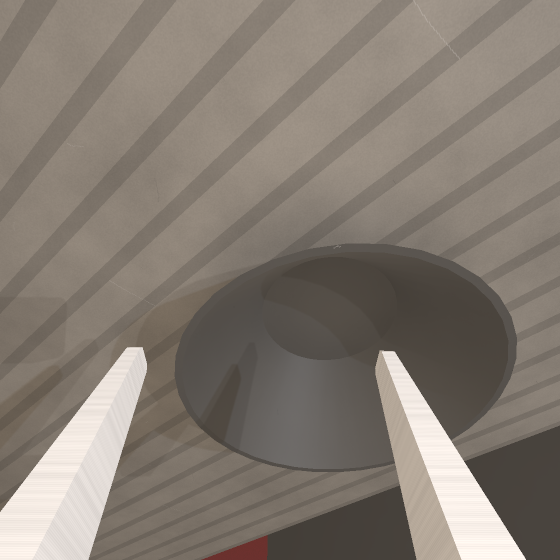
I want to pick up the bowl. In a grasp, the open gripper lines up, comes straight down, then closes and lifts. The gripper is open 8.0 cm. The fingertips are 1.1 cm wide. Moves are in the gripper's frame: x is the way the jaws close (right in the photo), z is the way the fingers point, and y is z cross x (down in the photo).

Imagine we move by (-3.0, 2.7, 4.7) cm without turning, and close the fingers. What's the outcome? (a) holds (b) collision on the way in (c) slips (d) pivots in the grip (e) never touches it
d

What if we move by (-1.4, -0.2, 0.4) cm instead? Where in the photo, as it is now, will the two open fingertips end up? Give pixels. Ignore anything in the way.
(107, 342) and (337, 346)

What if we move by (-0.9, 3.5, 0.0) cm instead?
(137, 417) and (338, 420)

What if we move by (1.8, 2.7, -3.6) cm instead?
(185, 504) and (443, 506)

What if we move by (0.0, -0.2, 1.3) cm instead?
(154, 325) and (370, 328)
